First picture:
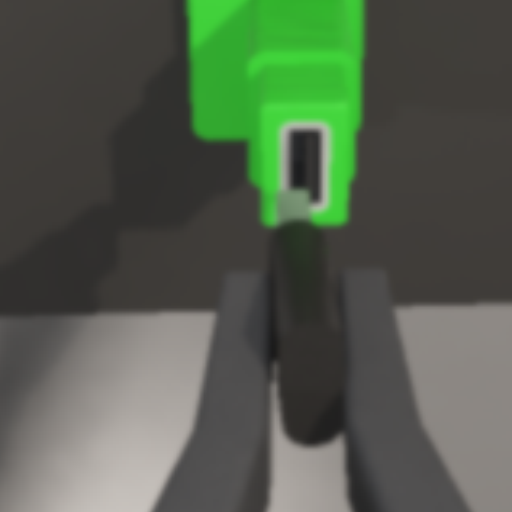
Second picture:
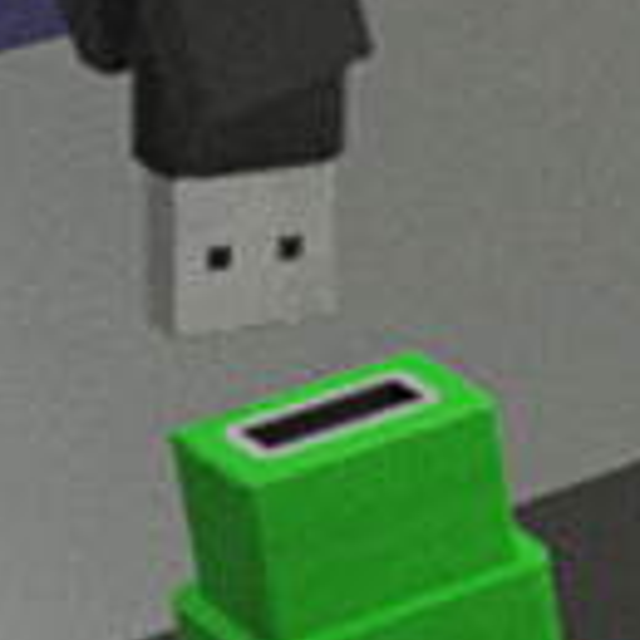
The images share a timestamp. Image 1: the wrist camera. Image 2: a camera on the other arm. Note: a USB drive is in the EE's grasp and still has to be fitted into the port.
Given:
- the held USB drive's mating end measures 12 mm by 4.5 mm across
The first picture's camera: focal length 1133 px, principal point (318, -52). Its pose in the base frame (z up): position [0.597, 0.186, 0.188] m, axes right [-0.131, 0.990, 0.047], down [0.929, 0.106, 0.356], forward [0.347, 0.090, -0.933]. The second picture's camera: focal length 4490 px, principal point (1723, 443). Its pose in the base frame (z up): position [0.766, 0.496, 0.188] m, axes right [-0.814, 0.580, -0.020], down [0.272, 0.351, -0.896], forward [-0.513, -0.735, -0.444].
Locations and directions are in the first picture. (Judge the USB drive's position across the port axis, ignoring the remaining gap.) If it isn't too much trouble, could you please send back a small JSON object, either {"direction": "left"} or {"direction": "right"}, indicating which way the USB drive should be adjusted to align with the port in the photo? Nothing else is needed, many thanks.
{"direction": "right"}

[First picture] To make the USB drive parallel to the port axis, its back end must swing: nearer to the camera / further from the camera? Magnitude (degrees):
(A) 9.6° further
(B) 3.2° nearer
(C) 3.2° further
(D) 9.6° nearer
A

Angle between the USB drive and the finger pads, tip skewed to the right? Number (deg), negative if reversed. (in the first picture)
-3.4

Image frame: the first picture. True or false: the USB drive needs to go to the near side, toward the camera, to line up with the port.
True

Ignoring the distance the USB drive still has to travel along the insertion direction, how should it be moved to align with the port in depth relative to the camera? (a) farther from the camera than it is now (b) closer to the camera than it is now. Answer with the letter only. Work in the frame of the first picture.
b

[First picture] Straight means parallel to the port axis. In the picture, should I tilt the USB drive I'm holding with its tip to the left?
No

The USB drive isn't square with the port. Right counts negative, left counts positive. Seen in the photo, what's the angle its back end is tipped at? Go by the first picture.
-2.3°
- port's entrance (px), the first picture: (304, 167)
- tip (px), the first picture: (292, 230)
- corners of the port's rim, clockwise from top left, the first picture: (287, 129), (322, 128), (321, 204), (287, 204)
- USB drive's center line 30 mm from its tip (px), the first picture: (307, 349)
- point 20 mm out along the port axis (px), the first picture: (310, 253)
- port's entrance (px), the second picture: (332, 414)
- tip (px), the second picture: (238, 319)
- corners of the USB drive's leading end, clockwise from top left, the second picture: (142, 321), (302, 296), (333, 316), (173, 342)
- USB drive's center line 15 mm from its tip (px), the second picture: (240, 116)
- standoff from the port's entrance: 8.4 mm
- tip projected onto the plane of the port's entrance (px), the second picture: (258, 426)
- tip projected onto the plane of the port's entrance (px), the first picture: (290, 196)

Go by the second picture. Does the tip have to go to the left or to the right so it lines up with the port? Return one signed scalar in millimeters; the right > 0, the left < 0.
5.1

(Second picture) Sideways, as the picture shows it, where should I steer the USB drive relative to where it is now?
Further right
